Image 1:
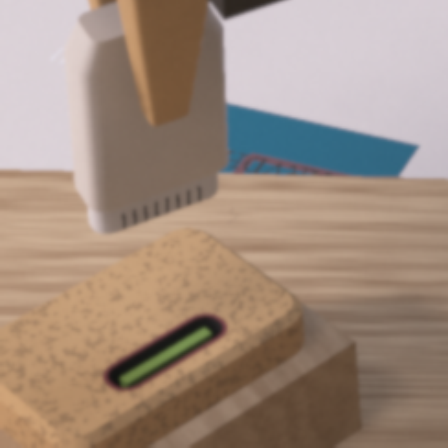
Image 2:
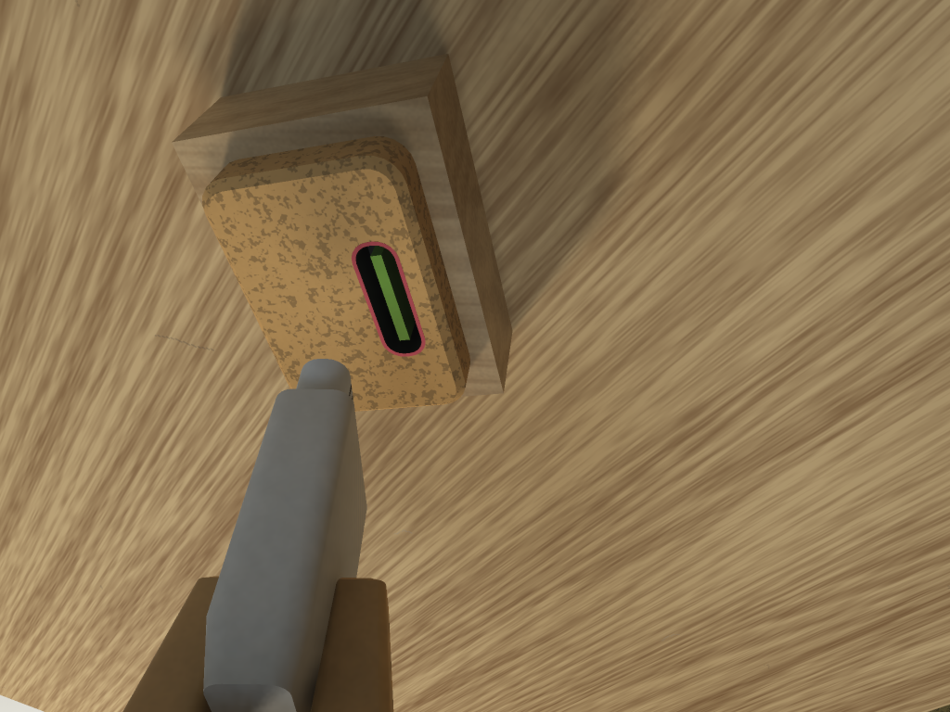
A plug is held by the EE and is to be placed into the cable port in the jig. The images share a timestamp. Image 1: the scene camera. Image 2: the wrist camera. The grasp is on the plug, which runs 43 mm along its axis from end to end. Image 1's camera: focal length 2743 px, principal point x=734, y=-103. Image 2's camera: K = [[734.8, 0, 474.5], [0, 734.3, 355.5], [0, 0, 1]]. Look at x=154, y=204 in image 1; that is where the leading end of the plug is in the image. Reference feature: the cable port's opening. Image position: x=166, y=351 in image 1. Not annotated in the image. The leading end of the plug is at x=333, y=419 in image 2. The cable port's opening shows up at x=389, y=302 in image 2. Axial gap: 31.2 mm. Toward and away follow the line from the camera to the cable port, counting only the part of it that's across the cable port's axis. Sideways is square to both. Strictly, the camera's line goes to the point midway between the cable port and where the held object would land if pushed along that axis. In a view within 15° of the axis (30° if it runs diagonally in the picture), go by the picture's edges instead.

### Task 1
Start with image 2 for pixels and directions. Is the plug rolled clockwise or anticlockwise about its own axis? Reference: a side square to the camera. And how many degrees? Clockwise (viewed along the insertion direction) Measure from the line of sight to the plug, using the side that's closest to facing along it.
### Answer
Anticlockwise, 15.1°

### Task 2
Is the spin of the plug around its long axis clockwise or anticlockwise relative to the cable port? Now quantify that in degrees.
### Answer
Clockwise, 13.2°

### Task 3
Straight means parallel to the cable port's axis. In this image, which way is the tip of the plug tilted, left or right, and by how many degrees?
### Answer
Left, 6.4 degrees

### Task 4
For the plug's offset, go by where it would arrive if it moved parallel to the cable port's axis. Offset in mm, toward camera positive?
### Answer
0.9 mm

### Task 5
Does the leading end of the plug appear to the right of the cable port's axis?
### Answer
No
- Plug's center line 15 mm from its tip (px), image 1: x=150, y=139
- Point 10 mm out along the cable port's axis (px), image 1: x=160, y=308
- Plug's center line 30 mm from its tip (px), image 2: x=290, y=610
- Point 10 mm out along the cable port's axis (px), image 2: x=376, y=336
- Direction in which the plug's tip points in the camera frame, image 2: [0.01, -0.63, 0.77]
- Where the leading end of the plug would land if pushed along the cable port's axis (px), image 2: x=382, y=294
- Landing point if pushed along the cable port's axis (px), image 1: x=170, y=344
